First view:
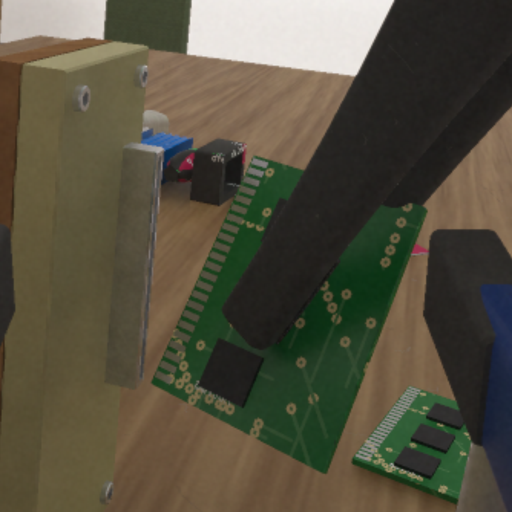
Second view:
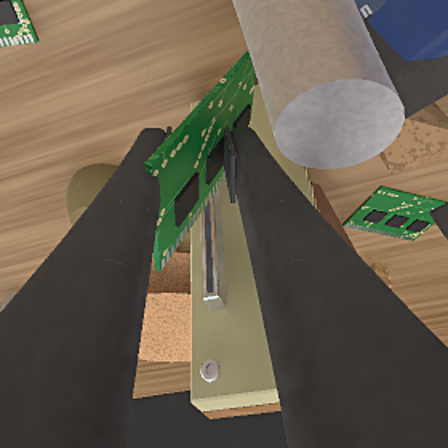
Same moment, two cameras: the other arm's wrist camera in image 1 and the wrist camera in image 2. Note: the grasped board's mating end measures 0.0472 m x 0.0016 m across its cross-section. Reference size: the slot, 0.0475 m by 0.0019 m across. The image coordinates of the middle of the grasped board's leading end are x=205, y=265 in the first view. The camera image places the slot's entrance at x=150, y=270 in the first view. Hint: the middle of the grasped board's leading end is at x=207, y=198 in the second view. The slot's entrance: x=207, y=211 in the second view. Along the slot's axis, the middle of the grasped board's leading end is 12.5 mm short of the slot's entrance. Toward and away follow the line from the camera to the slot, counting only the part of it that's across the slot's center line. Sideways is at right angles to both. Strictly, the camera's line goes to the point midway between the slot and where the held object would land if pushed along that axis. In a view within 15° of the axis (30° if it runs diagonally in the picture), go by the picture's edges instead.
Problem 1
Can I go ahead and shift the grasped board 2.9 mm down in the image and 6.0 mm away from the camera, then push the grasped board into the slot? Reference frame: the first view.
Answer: Not yet. Swing the grasped board's back end 9.2° up in the image and 18.9° away from the camera, pivoting on its leading end. Roll it 31.6° counterclockwise, as seen from its back end. Then make that move, and slide it straight in.

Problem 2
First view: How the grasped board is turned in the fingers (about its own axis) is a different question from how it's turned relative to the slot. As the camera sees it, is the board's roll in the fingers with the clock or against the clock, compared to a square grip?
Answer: with the clock
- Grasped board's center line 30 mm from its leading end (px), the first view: x=341, y=320
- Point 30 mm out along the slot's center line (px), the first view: x=296, y=299
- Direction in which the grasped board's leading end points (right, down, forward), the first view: [-0.80, -0.20, 0.57]
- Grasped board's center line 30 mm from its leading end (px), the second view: x=210, y=117
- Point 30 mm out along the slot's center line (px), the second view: x=168, y=148
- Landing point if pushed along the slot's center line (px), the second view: x=222, y=223
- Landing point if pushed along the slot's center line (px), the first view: x=144, y=253

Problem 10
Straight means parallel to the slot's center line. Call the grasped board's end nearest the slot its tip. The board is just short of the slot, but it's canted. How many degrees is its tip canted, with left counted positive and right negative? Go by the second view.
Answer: +19.6°

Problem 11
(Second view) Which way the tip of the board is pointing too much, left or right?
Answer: It points too much to the left.
